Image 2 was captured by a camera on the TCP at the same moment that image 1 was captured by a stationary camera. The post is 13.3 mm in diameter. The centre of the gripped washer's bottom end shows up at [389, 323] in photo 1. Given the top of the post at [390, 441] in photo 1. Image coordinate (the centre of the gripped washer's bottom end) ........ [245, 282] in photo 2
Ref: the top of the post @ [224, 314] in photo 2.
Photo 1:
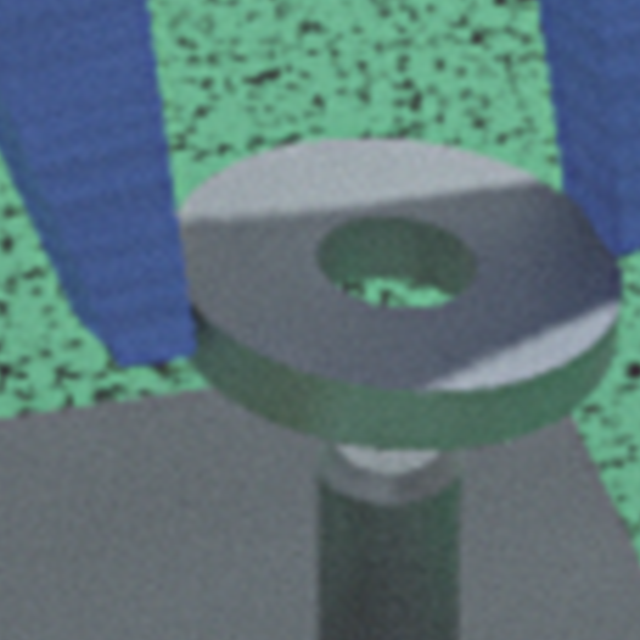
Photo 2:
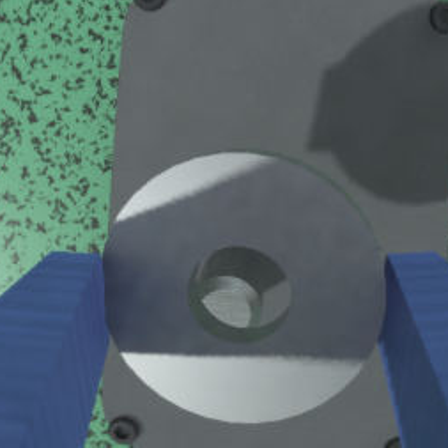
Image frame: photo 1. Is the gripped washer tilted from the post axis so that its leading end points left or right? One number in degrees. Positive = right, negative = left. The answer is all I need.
-5
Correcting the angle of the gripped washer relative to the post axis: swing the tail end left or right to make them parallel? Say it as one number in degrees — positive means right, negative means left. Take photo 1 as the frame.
-5
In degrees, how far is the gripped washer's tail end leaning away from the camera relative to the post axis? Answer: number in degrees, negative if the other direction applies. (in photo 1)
+2
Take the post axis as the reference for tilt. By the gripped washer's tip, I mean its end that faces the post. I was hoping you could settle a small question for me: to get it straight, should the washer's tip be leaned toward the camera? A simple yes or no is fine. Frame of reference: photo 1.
No
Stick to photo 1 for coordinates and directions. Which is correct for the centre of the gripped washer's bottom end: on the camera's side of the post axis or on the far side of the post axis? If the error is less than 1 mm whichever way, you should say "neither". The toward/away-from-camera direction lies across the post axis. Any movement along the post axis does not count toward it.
Camera's side
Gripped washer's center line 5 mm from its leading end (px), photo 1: [395, 274]
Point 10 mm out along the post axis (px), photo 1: [391, 350]
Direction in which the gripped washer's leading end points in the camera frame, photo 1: [-0.10, 0.71, 0.70]
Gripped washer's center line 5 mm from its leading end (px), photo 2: [240, 293]
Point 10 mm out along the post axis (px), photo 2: [219, 333]
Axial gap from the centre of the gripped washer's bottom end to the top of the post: 23 mm
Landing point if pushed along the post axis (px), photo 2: [250, 246]
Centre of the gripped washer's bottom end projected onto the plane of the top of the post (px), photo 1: [387, 532]
